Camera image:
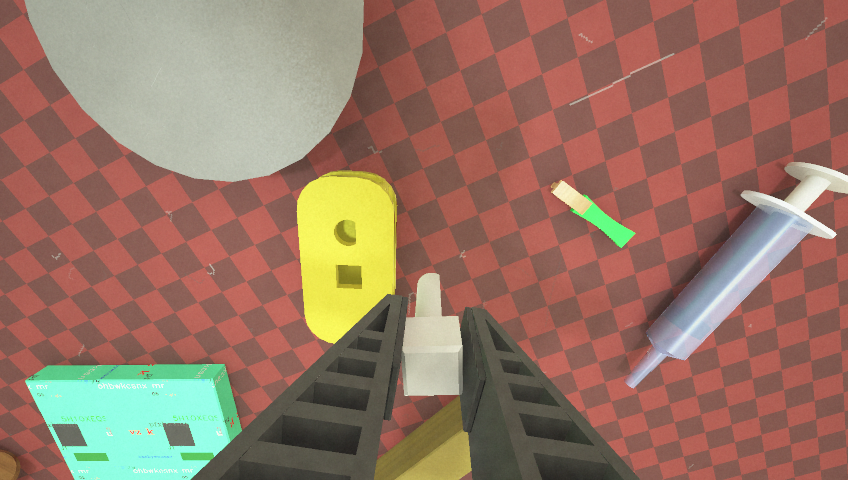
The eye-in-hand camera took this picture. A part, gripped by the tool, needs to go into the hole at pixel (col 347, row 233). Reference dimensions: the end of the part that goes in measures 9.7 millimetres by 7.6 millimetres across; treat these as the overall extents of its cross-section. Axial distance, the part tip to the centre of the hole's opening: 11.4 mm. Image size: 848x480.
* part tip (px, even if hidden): [431, 284]
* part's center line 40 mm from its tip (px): [432, 364]
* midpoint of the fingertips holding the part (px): [432, 324]
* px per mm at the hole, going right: 2.8
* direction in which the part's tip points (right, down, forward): [0.03, -0.34, 0.94]
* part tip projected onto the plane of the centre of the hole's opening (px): [430, 270]
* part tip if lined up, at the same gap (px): [340, 243]
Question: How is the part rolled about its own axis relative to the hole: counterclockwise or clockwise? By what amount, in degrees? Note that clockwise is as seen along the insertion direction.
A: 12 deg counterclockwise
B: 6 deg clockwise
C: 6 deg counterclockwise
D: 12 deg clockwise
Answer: C
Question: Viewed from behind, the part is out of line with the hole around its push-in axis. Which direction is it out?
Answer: Counterclockwise
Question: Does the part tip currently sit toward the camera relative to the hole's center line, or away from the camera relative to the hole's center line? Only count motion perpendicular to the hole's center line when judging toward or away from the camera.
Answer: away
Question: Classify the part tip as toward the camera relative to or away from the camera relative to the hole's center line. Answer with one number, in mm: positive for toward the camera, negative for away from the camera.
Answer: -6.7
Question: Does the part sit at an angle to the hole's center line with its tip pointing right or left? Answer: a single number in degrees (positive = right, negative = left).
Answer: +1
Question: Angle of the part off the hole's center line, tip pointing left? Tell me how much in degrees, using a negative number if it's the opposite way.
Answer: -1
